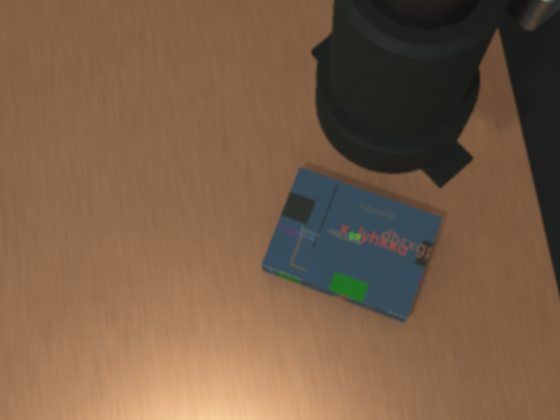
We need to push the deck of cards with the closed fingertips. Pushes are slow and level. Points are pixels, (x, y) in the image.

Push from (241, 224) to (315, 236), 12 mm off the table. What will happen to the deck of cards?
It slides along with almost no turn.

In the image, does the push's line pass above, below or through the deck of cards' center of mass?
Through it

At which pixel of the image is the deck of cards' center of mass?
(351, 244)

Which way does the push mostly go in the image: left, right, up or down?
right
